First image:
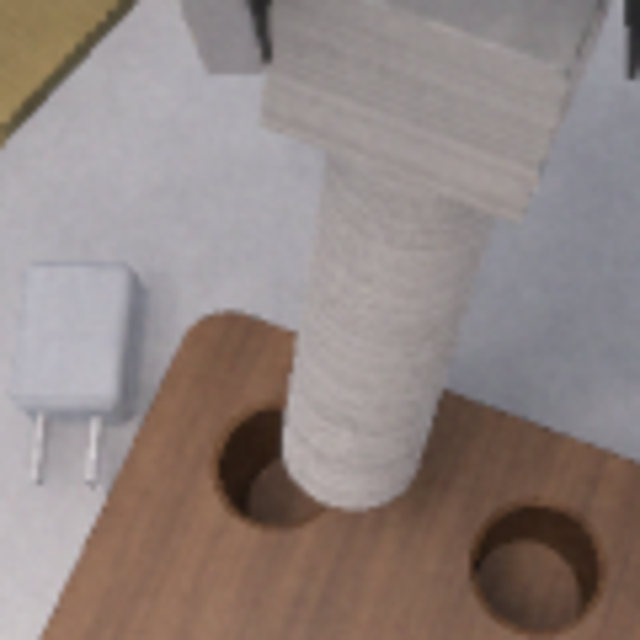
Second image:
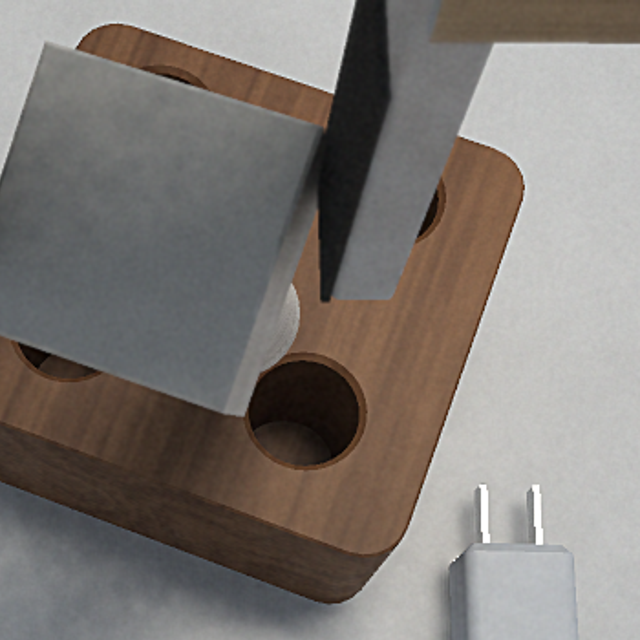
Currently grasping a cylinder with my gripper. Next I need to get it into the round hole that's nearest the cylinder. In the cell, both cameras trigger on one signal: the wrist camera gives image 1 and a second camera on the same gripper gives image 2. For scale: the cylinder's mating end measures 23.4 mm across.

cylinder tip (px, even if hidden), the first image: (350, 452)
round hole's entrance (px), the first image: (278, 464)
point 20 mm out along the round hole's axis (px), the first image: (266, 440)
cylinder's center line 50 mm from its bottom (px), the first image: (390, 277)
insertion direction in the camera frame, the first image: [0.01, 0.35, 0.94]
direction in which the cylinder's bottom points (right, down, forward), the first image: [-0.16, 0.60, 0.79]
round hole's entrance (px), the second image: (304, 410)
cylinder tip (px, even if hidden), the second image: (237, 315)
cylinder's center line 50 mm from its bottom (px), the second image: (205, 287)
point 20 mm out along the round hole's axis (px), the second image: (316, 379)
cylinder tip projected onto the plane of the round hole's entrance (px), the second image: (226, 383)
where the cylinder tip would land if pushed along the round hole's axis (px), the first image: (362, 495)

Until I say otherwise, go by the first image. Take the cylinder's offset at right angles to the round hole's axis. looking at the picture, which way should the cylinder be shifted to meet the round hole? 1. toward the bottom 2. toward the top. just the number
2

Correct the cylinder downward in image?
No

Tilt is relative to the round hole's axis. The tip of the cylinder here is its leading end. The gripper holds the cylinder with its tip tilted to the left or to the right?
The tip is tilted to the left.

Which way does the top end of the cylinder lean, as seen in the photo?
Right

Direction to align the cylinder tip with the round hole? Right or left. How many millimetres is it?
left, 16.6 mm

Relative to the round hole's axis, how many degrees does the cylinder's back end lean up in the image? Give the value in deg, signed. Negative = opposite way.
17

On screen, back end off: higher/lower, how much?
Higher, 17°

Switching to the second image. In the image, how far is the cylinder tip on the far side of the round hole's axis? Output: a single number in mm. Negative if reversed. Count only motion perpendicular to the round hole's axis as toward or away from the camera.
1.6
